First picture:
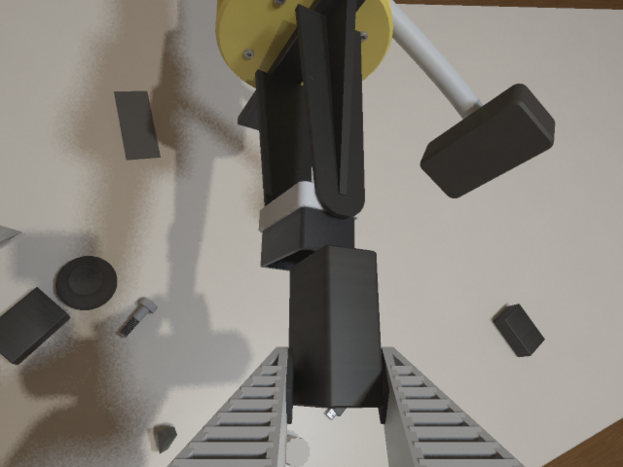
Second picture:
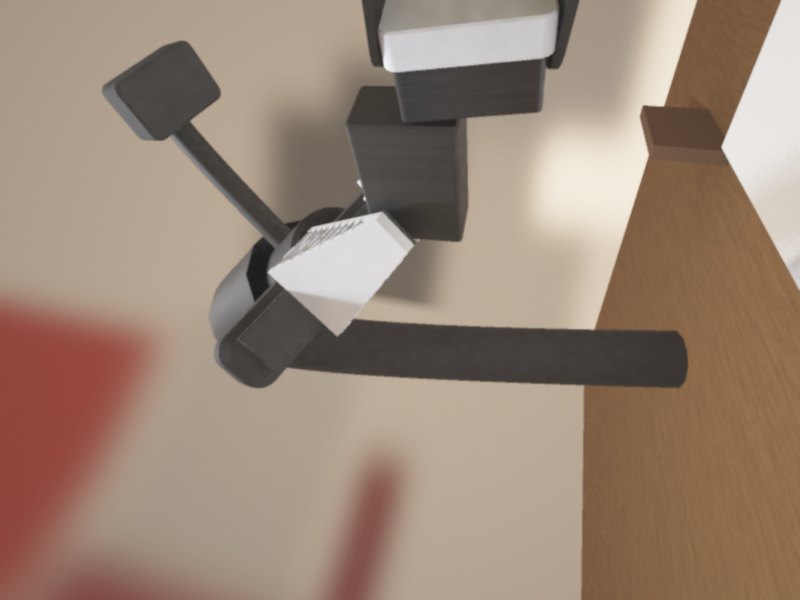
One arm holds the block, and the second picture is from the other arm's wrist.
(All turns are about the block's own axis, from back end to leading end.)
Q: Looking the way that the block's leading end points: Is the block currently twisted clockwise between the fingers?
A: Yes
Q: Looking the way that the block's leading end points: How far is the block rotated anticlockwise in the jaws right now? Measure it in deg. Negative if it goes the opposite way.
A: -24
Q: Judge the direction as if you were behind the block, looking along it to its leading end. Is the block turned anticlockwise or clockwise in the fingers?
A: Clockwise
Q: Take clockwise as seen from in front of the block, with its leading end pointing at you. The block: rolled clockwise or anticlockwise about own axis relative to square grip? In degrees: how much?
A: Anticlockwise, 24 degrees
